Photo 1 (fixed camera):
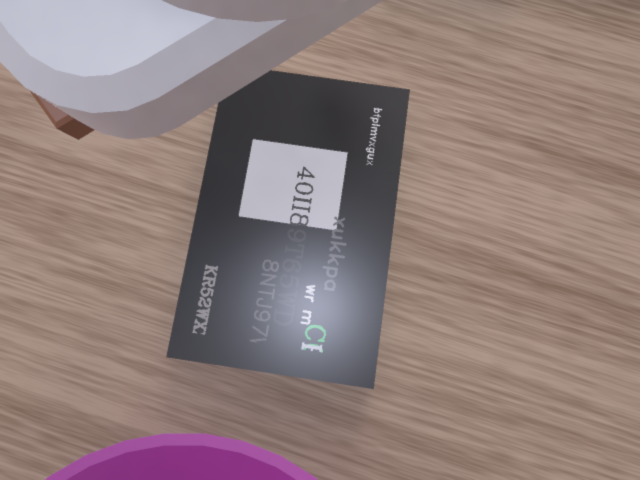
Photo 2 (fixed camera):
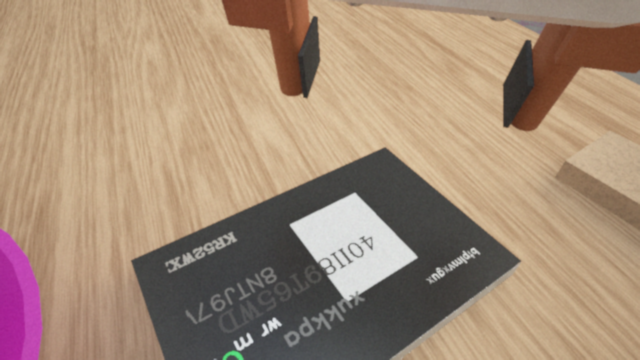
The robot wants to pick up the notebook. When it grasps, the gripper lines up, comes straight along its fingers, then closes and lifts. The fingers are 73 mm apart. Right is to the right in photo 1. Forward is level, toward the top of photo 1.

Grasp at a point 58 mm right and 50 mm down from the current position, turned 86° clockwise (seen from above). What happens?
It slips out as the fingers close.
